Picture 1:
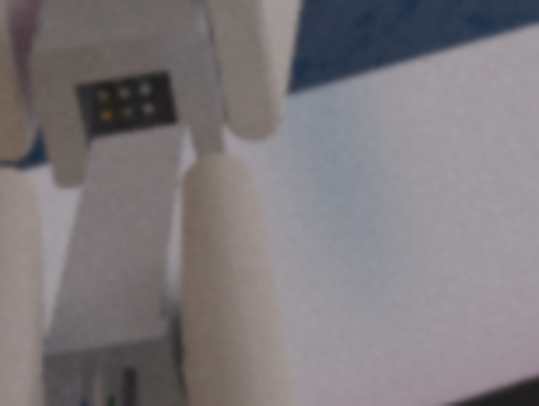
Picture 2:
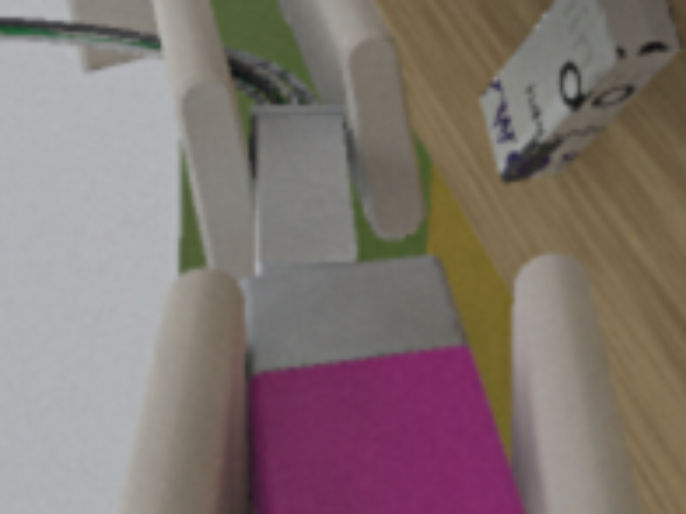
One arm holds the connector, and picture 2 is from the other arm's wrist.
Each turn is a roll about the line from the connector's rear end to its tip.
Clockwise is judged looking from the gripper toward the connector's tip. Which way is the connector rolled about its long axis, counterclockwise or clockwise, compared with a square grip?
Counterclockwise
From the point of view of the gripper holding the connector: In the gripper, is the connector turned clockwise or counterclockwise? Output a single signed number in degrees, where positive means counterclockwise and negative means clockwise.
12
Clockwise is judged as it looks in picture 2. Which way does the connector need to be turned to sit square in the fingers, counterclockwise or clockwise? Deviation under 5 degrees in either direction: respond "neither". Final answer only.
Counterclockwise
